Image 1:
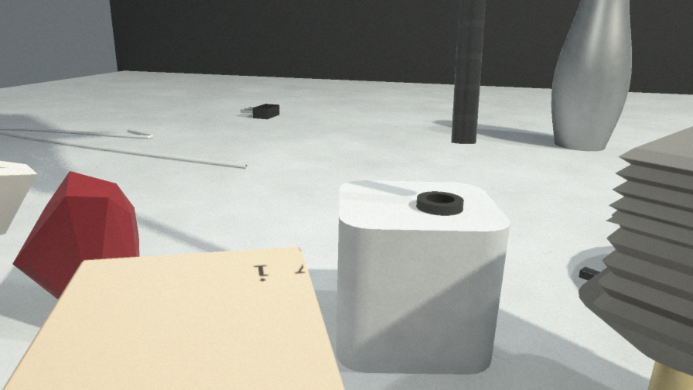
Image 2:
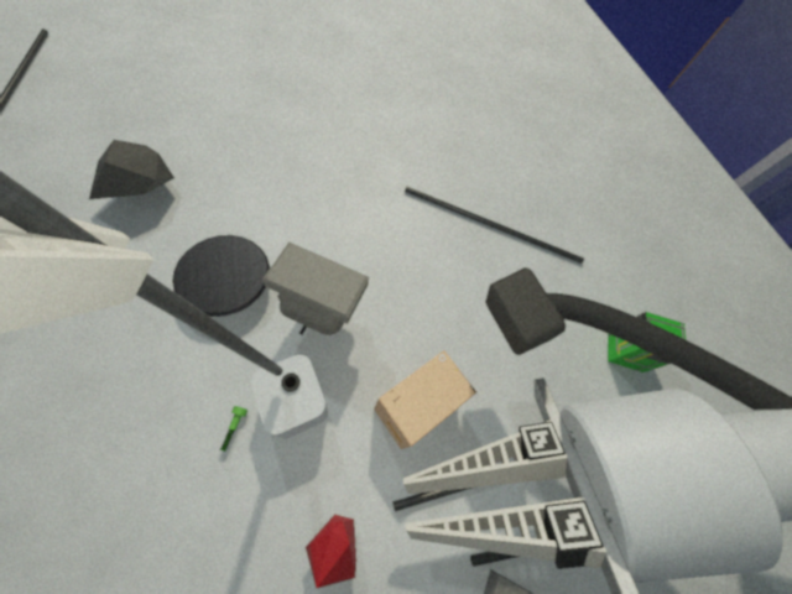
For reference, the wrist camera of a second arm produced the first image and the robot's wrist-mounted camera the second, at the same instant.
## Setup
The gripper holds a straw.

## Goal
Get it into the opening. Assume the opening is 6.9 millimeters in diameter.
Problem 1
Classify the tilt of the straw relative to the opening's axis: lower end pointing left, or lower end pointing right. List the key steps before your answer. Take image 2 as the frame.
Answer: Lower end at x=277, y=371
50 mm back along its center line: x=245, y=350
If it were straight, that would be at x=257, y=344
The difference has a component of 11.7 px left
At about 2.42 px/mm, that's 11.7 / 2.42 = 4.8 mm
Its tail end leans asin(4.8 / 50) = 6° that way, so its lower end points right
Answer: right
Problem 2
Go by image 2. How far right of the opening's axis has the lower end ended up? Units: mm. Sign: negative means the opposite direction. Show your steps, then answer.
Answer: Lower end at x=277, y=371, opening at x=290, y=381
Gap along the axis ≈ 12.9 mm
Pushed straight in, it lands at x=281, y=376
Its miss has a component of 9.5 px left
Scale that way ≈ 1.75 px/mm
Offset = 9.5 / 1.75 = 5.4 mm
Answer: -5.4
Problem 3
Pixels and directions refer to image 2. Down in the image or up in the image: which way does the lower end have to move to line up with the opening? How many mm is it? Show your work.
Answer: Lower end at x=277, y=371, opening at x=290, y=381
Gap along the axis ≈ 12.9 mm
Pushed straight in, it lands at x=281, y=376
Its miss has a component of 5.5 px up in the image
Scale that way ≈ 1.74 px/mm
Offset = 5.5 / 1.74 = 3.2 mm
Answer: down, 3.2 mm
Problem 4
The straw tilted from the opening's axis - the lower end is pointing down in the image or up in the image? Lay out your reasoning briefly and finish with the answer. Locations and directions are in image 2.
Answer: Lower end at x=277, y=371
50 mm back along its center line: x=245, y=350
If it were straight, that would be at x=257, y=344
The difference has a component of 6.4 px down in the image
At about 2.3 px/mm, that's 6.4 / 2.3 = 2.8 mm
Its tail end leans asin(2.8 / 50) = 3° that way, so its lower end points up in the image
Answer: up
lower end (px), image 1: x=463, y=142
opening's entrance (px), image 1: x=440, y=198
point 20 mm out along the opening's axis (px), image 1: x=447, y=114
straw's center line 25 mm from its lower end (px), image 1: x=470, y=32
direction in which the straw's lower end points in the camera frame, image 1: [-0.01, 0.98, 0.21]
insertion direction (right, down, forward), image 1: [-0.02, 0.95, 0.32]
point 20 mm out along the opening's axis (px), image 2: x=285, y=374
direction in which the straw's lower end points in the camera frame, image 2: [-0.01, 0.39, 0.92]
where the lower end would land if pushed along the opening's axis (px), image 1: x=458, y=194
